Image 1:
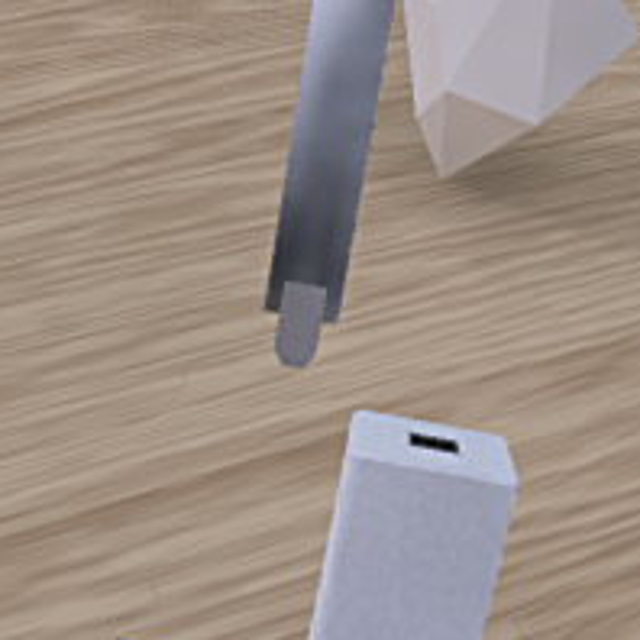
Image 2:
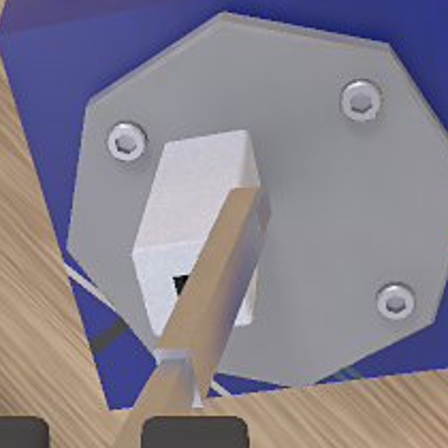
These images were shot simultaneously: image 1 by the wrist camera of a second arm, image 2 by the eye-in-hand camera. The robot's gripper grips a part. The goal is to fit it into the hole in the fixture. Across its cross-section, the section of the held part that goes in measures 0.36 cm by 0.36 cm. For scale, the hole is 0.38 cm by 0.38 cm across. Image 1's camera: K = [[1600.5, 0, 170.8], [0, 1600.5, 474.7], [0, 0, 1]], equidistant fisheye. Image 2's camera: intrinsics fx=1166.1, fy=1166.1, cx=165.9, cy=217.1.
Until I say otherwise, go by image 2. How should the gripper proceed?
Swing the part's back end 7.8° right and 2.7° closer to the camera, pivoting on its tip. Move the part 6.0 mm left and 15.3 mm farther from the camera. Then guide it straight in.
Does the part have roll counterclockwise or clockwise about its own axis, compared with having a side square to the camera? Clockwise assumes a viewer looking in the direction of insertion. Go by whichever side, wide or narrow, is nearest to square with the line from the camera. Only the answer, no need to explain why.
Counterclockwise
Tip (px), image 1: (293, 363)
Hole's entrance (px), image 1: (433, 443)
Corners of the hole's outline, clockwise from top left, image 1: (410, 432), (455, 441), (457, 454), (411, 445)
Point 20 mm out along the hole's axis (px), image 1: (483, 197)
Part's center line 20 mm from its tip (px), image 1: (331, 139)
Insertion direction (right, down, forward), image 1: [-0.15, 0.94, 0.31]
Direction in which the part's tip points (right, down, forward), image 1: [-0.13, 0.89, 0.44]
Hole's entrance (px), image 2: (192, 288)
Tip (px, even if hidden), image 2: (257, 194)
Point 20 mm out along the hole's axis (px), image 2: (174, 378)
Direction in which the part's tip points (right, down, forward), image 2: [0.26, -0.46, 0.85]
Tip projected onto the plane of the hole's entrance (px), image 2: (258, 187)
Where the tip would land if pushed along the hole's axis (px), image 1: (289, 382)
